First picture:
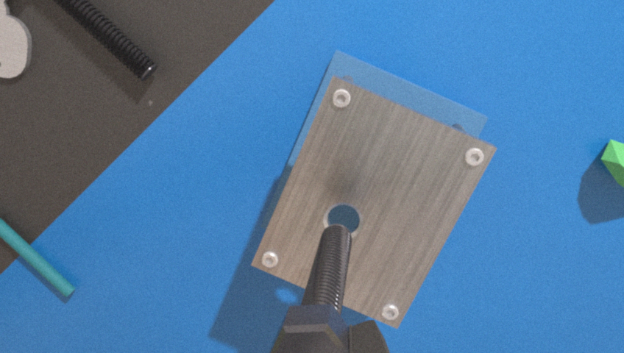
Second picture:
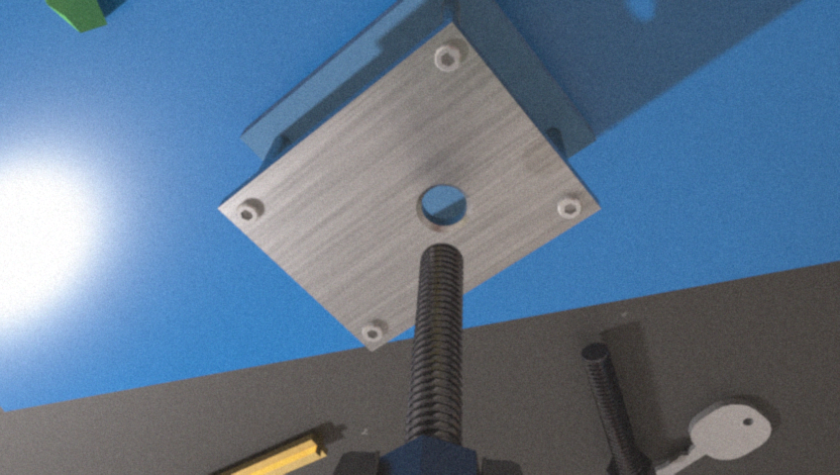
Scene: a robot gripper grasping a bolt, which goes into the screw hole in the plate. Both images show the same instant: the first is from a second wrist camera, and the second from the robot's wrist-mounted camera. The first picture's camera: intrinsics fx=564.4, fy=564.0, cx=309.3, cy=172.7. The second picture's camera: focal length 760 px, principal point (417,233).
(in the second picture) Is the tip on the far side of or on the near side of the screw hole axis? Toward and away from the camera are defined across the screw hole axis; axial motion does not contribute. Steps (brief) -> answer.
The second picture: tip at (442,259), screw hole at (444,208)
The first picture: tip at (336,237), screw hole at (343,221)
Let g be the gap along the axis, d the offset away from the second picture's camera, and s the offset to the right in the second picture
s ≈ 0.1 mm
In the second picture it looks 11.5 mm out along the axis: 0.49 g + 0.87 d = 11.5
In the first picture it looks 5.5 mm out along the axis: 0.37 g - 0.78 d + 0.5 s = 5.5
Solving: g = 19.5 mm, d = 2.3 mm
Answer: Far side
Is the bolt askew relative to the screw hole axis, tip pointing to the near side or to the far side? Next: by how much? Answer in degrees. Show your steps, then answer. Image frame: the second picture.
If it were straight, the bolt would be seen about 33° from end-on
It's seen about 36° from end-on
Its tail end leans 36 - 33 = 3° to the far side, so its tip points to the near side
Answer: 3° to the near side
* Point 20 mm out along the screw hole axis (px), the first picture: (339,244)
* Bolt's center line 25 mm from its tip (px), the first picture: (329,270)
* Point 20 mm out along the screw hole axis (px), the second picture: (442,252)
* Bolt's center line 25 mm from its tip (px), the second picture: (438,332)
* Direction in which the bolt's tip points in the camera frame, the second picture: [0.06, -0.55, 0.83]
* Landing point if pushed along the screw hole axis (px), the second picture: (444,216)
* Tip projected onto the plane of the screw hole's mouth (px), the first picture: (340,215)
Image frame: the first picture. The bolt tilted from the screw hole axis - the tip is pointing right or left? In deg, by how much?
1° right
